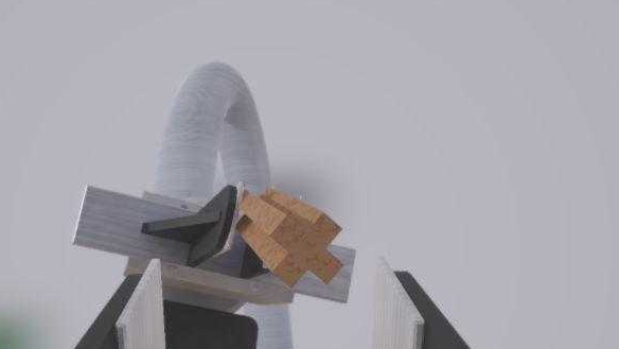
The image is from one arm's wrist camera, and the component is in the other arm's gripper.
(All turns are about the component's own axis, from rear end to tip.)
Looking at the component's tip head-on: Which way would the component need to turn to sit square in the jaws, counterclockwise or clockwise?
counterclockwise
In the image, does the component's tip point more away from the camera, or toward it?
toward
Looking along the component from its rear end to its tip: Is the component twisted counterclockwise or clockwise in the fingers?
counterclockwise
